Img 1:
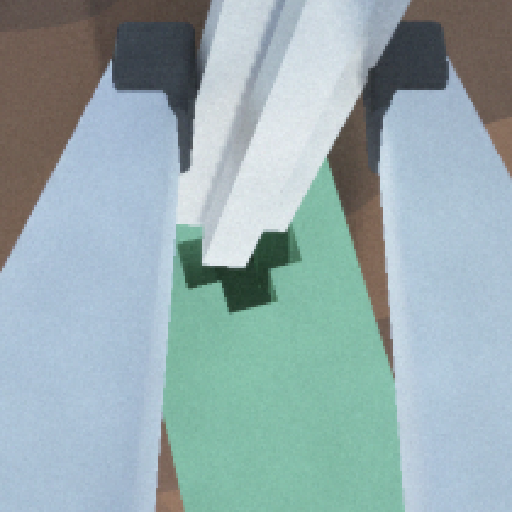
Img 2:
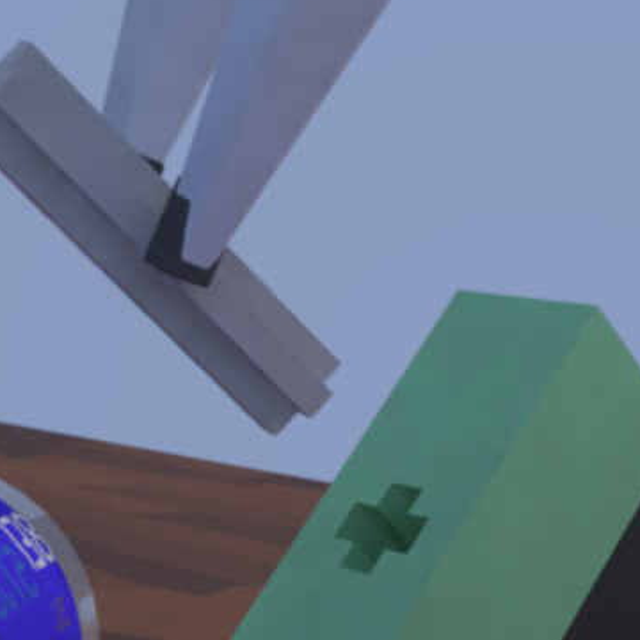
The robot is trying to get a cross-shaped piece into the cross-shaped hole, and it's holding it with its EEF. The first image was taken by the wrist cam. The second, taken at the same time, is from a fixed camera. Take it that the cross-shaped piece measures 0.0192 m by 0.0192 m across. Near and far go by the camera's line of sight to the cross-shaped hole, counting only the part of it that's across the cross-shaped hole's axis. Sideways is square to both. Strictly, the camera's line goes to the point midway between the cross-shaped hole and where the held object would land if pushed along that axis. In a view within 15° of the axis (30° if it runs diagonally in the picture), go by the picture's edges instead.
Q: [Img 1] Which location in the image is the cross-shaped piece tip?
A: [224, 207]
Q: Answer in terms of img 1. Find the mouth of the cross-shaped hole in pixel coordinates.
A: [239, 252]
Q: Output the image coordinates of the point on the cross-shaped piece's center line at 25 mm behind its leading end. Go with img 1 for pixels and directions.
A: [251, 140]
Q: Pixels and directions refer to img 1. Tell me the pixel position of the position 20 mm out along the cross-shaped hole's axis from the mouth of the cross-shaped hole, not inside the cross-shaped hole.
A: [235, 215]
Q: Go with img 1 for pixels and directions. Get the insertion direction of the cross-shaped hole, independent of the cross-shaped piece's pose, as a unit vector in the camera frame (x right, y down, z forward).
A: [0.02, 0.39, 0.92]
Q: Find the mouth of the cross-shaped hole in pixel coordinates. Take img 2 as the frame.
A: [380, 527]
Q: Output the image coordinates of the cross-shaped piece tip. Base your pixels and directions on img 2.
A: [302, 396]
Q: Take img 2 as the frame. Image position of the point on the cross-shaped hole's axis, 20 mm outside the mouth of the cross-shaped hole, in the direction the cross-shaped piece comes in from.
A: [329, 470]
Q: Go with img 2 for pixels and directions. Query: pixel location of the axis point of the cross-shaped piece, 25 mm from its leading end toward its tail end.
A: [217, 311]
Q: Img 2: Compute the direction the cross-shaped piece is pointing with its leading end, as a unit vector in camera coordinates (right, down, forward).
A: [0.59, 0.63, 0.51]
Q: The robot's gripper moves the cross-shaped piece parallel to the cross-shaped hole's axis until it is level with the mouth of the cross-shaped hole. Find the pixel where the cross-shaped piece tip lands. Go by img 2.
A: [401, 510]
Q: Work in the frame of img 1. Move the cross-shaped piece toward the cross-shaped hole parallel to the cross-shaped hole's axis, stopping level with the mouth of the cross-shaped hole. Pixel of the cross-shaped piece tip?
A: [233, 280]
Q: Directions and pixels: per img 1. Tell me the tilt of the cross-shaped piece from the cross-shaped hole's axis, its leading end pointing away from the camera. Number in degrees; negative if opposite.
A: 0
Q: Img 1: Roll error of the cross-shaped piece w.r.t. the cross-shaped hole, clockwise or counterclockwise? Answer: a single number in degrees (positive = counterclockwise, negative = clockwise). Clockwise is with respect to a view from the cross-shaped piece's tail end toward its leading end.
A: -15
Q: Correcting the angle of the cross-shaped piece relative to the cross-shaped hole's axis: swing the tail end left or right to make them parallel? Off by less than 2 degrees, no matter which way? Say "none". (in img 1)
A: left
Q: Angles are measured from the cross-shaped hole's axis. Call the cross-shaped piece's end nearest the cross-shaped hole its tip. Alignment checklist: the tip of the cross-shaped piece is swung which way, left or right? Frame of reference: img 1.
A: left
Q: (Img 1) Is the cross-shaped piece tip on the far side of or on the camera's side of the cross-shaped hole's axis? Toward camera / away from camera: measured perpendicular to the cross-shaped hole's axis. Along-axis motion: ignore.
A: camera's side
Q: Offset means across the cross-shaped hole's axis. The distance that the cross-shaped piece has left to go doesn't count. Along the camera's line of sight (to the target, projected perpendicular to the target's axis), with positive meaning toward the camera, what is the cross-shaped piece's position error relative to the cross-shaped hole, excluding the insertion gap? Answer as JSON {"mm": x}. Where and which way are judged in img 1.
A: {"mm": 5}
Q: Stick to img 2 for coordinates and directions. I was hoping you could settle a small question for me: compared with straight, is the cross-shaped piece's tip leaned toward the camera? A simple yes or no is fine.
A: Yes
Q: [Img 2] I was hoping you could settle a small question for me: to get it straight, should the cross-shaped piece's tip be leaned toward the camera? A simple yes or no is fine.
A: No
